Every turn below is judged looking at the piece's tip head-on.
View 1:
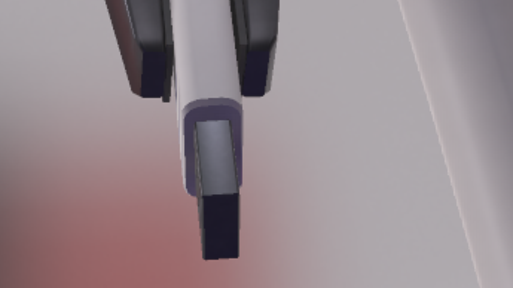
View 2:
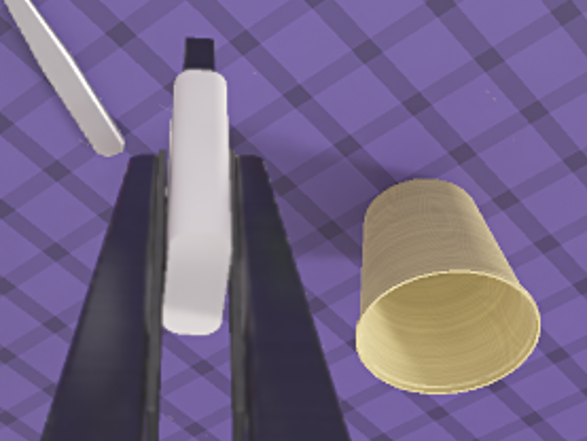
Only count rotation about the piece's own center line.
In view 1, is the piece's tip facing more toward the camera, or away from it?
Toward

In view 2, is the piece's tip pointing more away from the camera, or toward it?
Away

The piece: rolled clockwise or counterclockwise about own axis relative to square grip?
Counterclockwise
